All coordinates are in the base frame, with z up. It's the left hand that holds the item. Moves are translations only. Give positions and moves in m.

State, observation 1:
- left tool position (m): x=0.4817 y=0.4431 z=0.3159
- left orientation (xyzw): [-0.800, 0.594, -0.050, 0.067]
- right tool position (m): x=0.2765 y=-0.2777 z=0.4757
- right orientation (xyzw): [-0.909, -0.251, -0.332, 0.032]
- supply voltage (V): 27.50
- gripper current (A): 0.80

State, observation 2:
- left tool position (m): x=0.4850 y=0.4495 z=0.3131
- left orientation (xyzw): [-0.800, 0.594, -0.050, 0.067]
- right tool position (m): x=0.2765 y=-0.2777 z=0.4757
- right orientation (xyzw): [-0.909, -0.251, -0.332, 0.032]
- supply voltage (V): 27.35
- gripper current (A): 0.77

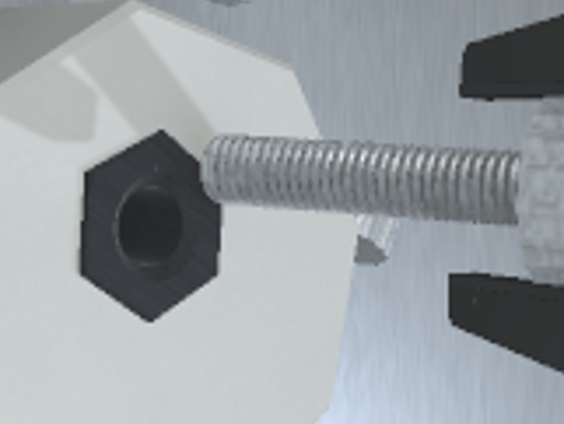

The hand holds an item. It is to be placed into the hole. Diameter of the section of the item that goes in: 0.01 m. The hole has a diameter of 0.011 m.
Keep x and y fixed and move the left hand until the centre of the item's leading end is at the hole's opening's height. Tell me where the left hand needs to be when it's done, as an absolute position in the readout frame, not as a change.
x=0.4850 y=0.4495 z=0.3120

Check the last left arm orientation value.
[-0.800, 0.594, -0.050, 0.067]
